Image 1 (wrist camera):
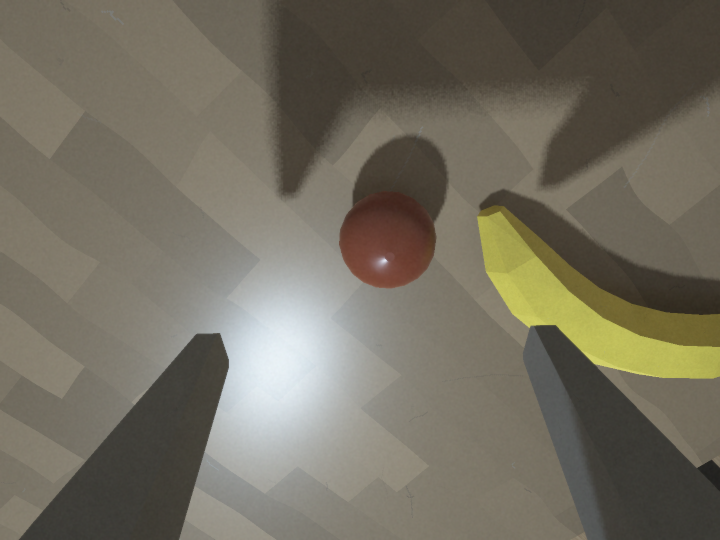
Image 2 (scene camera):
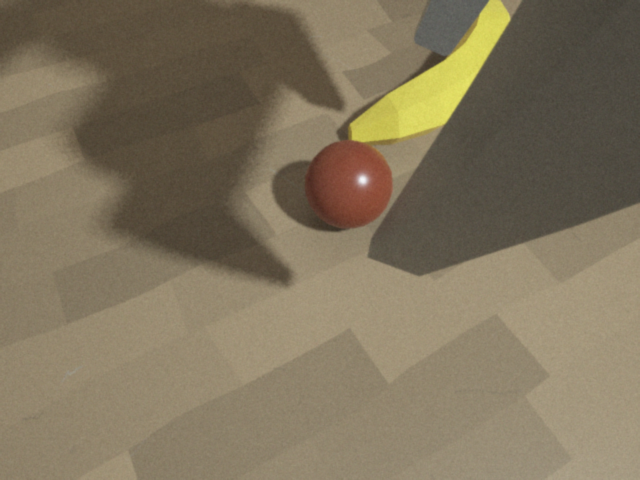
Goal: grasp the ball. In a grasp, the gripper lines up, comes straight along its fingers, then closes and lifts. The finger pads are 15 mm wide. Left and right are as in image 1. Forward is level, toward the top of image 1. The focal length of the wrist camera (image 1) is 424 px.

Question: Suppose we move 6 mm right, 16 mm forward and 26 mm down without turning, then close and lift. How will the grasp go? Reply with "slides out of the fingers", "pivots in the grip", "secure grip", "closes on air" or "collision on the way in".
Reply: slides out of the fingers

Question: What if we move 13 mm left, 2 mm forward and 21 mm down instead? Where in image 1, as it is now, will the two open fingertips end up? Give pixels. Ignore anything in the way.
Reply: (206, 309) and (469, 302)

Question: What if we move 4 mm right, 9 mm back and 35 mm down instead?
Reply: (266, 319) and (503, 313)

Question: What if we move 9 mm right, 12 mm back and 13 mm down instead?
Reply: (264, 357) and (533, 351)

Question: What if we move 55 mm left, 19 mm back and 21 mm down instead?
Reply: (101, 359) and (348, 353)

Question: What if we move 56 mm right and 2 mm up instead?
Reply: (406, 352) and (718, 345)

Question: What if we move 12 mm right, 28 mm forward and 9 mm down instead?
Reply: (261, 253) and (569, 244)
